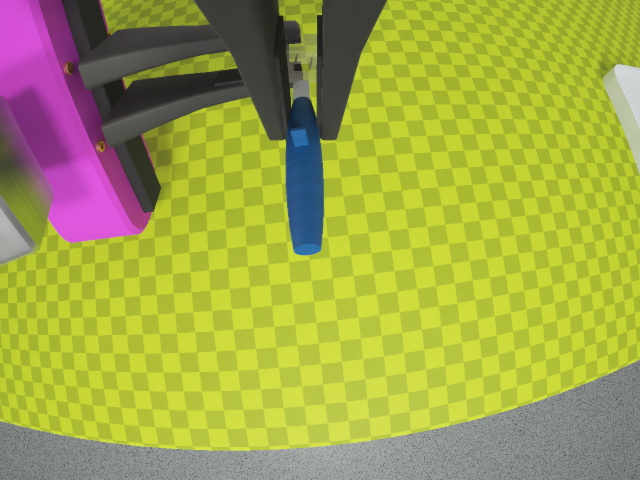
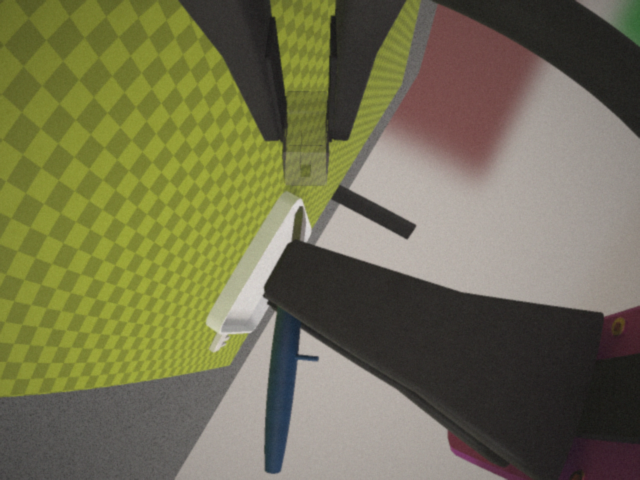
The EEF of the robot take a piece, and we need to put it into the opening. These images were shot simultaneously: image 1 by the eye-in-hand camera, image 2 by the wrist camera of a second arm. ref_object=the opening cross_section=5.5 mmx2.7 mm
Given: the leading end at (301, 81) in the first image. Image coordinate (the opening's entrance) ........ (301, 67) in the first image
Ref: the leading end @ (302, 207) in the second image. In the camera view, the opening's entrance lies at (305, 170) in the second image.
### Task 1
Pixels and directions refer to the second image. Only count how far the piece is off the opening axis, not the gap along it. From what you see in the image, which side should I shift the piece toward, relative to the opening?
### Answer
The right
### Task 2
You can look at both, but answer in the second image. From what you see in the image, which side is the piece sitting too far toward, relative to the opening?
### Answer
The left
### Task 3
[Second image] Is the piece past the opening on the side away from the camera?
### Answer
Yes
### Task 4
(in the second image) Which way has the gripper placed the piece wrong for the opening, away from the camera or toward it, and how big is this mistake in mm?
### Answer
Away from the camera, 0.9 mm.
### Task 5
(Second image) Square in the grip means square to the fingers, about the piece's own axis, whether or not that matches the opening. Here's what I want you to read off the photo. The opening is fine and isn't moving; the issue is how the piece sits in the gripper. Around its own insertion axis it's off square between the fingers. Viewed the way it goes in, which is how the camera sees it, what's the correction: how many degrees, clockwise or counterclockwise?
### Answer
9 degrees clockwise
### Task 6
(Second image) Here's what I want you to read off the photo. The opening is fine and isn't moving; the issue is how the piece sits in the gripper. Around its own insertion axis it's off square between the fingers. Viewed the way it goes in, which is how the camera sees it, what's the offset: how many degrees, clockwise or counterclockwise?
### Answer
9 degrees counterclockwise
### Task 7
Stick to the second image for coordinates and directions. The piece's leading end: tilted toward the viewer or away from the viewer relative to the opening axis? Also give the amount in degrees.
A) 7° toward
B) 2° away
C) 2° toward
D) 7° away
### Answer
A
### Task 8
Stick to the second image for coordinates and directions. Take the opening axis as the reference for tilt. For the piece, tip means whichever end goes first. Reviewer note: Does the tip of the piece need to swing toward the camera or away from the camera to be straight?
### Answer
The tip needs to swing 7° away from the camera.
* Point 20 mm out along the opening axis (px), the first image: (294, 91)
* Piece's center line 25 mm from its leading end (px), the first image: (302, 127)
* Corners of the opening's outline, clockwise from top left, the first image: (293, 63), (309, 63), (309, 71), (293, 71)
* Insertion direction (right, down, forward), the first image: [0.06, -0.75, 0.66]
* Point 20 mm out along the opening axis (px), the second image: (304, 241)
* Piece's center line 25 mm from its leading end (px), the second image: (289, 309)
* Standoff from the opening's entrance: 10.4 mm
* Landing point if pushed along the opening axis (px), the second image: (302, 172)
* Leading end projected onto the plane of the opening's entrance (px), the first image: (304, 69)
